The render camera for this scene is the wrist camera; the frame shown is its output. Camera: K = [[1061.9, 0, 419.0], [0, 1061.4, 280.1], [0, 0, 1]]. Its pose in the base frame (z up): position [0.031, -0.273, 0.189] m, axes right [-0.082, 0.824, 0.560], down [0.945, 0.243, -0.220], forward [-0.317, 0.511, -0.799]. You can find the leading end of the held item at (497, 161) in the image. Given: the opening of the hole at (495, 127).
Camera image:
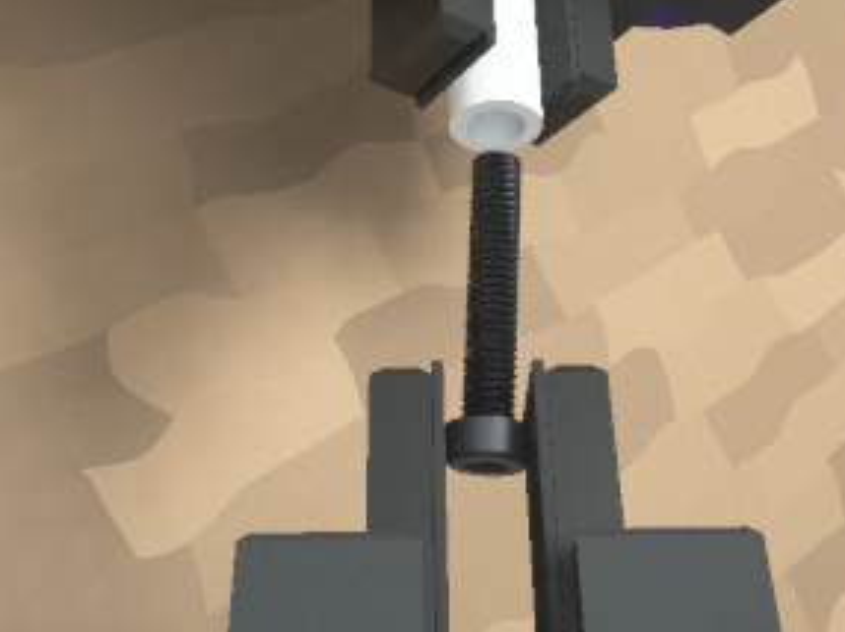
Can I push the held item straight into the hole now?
No. Swing the held item's back end 4° to the right and 2° toward the viewer, pivoting on its tip. Shift the held item 3 mm toward the viewer. Then push it straight in.
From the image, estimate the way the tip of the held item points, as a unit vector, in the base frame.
[-1.00, 0.03, -0.09]
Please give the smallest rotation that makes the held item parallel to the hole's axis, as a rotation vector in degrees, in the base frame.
[0, -4, 2]
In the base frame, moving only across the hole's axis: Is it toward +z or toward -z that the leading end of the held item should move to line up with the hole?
+z
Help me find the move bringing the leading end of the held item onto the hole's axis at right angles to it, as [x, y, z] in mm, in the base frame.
[-0.3, -1.5, 1.9]
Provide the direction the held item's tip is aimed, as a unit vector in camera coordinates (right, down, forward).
[0.06, -0.91, 0.40]
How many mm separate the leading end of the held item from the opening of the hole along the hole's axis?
3 mm
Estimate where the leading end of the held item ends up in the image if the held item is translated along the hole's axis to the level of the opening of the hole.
(495, 139)
